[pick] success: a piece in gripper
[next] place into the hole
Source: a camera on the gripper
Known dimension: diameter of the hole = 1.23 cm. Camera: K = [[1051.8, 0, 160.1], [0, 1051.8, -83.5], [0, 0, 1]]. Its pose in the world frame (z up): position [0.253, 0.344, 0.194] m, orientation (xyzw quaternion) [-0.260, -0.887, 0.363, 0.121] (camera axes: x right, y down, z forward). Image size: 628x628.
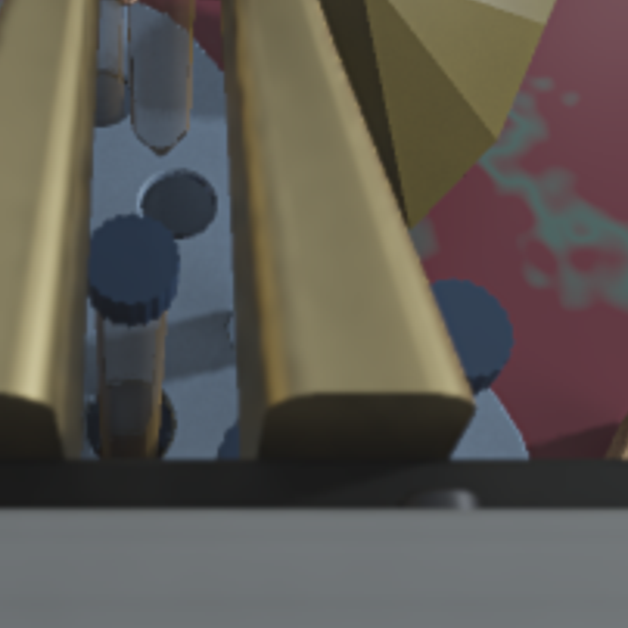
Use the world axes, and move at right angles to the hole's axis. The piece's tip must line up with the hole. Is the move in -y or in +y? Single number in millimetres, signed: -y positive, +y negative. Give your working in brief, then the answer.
Move right ≈ 3.1 mm, along [-0.80, 0.60, 0.00]
Move away from the camera ≈ 3.2 mm, along [-0.60, -0.80, 0.00]
y: 3.1 × 0.6 + 3.2 × -0.8 = -0.7 mm
Final answer: 0.7

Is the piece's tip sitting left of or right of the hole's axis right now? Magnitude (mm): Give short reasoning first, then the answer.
Tip at (160, 150), hole at (177, 202)
Gap along the axis ≈ 20.3 mm
Pushed straight in, it lands at (157, 219)
Its miss has a component of 19.3 px left
Scale that way ≈ 6.15 px/mm
Offset = 19.3 / 6.15 = 3.1 mm
Final answer: 3.1 mm left

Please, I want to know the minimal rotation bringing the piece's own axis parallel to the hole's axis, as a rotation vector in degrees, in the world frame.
[-1, -1, 0]

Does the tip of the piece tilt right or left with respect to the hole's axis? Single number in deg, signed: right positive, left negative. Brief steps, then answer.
Tip at (160, 150)
30 mm back along its center line: (160, 21)
If it were straight, that would be at (166, 21)
The difference has a component of 6.0 px left
At about 7.83 px/mm, that's 6.0 / 7.83 = 0.8 mm
Its tail end leans asin(0.8 / 30) = 2° that way, so its tip points right
Final answer: 2

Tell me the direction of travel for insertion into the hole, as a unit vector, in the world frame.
[0.00, 0.00, -1.00]

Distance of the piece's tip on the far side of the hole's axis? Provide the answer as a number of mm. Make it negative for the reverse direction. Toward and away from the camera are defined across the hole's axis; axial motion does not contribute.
-3.2

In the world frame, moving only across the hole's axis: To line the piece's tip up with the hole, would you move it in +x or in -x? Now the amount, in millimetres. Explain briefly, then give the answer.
Move right ≈ 3.1 mm, along [-0.80, 0.60, 0.00]
Move away from the camera ≈ 3.2 mm, along [-0.60, -0.80, 0.00]
x: 3.1 × -0.8 + 3.2 × -0.6 = -4.4 mm
Final answer: 4.4 mm -x

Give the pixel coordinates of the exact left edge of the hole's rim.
(140, 200)

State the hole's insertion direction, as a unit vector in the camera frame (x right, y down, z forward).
[-0.03, 0.71, 0.71]

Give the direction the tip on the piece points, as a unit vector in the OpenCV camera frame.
[0.00, 0.71, 0.71]

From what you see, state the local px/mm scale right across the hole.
6.1

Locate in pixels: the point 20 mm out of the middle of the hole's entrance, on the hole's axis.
(182, 134)

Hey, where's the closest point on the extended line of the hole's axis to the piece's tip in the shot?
(182, 133)
